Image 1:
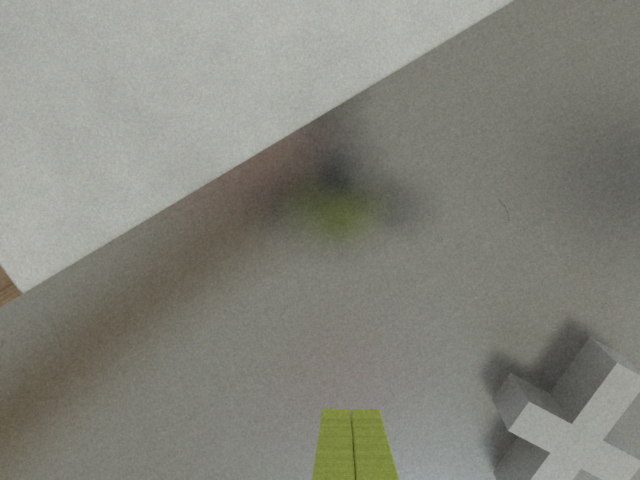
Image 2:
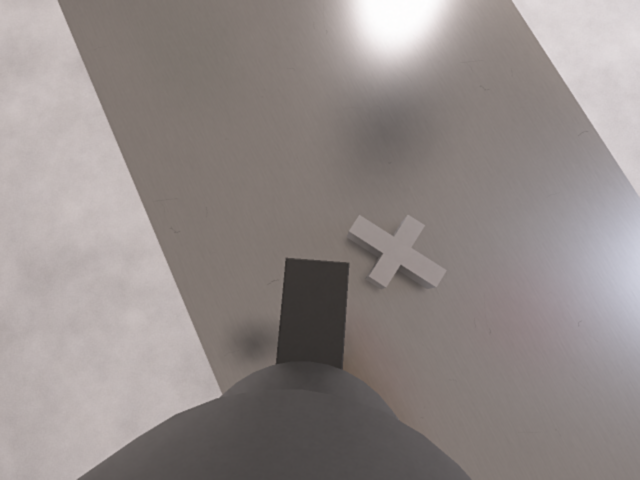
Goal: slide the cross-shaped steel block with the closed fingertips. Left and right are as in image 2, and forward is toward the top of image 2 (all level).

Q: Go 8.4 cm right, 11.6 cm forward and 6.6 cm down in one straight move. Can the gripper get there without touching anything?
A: Yes
